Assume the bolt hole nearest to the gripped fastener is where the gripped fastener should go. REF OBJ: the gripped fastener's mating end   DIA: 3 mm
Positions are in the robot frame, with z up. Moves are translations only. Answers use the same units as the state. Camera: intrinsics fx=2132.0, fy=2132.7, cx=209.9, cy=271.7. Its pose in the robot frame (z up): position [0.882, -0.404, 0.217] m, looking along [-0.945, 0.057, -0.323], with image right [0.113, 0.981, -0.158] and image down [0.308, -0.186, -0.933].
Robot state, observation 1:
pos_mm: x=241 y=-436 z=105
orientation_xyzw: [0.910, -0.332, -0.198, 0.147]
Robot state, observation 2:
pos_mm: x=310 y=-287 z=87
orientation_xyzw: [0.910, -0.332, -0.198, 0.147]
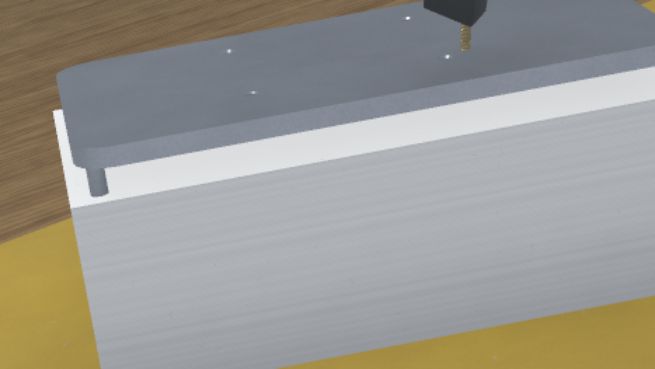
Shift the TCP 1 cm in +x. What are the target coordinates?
x=320 y=-287 z=87
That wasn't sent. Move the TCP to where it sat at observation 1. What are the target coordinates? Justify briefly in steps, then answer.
Now at x=310 y=-287 z=87
Move by x=-69 y=-149 z=18
x: 310 - 69 = 241
y: -287 - 149 = -436
z: 87 + 18 = 105
Final answer: x=241 y=-436 z=105
